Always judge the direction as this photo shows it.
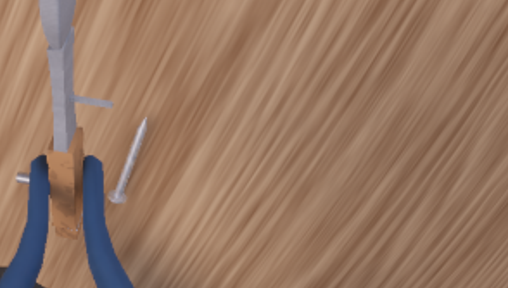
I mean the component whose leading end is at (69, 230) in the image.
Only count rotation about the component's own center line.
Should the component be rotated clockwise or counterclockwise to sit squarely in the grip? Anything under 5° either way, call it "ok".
counterclockwise
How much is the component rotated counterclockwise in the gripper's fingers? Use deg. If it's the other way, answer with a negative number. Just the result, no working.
-15
